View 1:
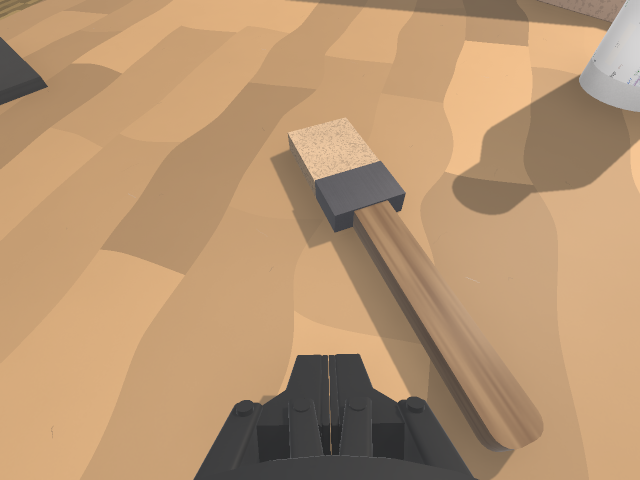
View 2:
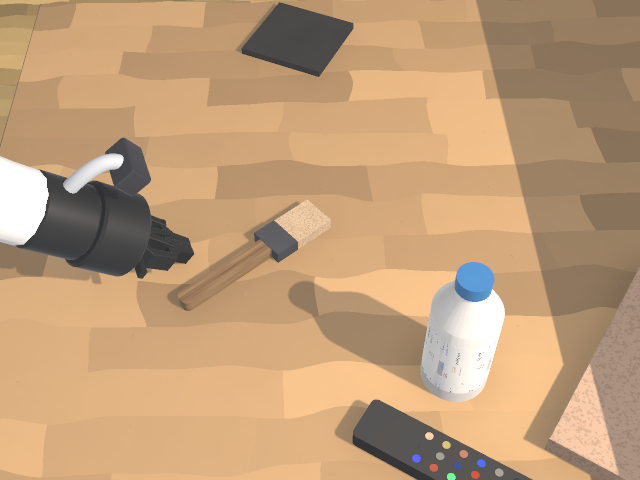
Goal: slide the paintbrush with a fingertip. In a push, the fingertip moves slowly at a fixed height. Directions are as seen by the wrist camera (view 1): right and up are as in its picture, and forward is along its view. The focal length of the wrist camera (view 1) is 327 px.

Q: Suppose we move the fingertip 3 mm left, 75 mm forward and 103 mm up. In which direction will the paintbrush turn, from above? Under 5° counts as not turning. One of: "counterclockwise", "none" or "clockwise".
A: clockwise

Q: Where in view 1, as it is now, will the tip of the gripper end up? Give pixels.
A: (320, 146)

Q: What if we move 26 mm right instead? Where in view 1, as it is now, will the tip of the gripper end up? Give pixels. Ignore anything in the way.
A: (401, 374)
